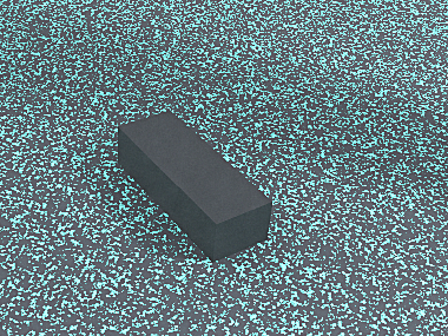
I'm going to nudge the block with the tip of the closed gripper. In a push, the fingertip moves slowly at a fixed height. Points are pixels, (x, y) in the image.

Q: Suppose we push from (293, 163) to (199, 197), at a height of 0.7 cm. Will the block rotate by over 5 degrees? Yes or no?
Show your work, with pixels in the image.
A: In the image, it goes mostly left.
The center of mass is at (189, 181). Projected to the push's height, it's at (189, 187).
The push's line passes below the center of mass.
Pushing left, below the center of mass, turns it clockwise.
Answer: Yes
